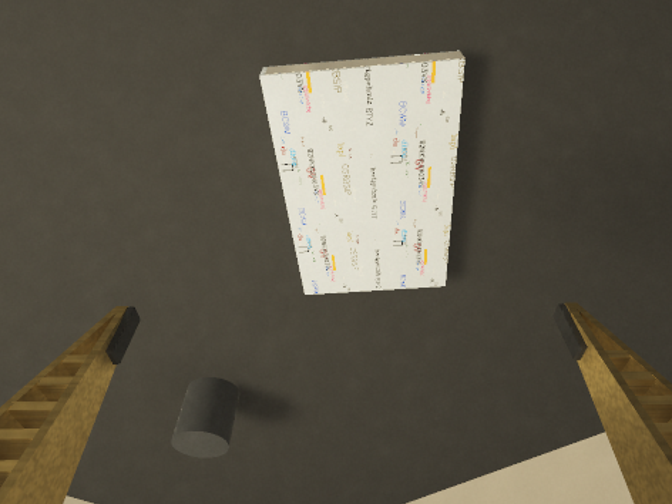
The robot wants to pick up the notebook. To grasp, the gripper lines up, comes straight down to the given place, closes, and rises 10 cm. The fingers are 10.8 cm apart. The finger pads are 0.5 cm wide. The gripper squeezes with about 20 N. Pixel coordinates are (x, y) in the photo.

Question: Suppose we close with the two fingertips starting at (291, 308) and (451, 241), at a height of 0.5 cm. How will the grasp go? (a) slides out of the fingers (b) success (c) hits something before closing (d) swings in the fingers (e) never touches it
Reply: a
